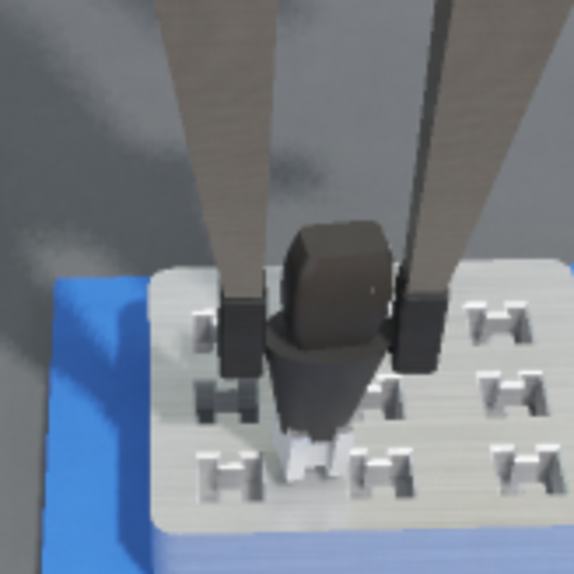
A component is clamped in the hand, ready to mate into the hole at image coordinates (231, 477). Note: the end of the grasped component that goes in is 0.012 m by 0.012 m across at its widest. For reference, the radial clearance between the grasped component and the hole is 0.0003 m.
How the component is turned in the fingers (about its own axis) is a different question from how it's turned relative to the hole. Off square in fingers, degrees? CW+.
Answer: -11°

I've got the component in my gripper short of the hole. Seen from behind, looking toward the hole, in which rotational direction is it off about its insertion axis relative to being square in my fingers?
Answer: Counter-clockwise

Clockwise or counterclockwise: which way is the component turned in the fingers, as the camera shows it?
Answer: counterclockwise

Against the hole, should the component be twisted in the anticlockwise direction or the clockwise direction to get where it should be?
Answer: clockwise

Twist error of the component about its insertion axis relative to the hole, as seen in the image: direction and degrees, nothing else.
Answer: counterclockwise 11°

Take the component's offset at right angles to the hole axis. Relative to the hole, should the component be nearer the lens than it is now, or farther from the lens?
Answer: Nearer

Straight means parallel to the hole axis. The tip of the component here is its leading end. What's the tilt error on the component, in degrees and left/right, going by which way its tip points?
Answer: 3° left

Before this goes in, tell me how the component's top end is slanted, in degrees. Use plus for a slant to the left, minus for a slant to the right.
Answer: -3°

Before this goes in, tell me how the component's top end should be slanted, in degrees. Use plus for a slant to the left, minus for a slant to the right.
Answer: +3°

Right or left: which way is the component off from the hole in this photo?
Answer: It's off to the right.
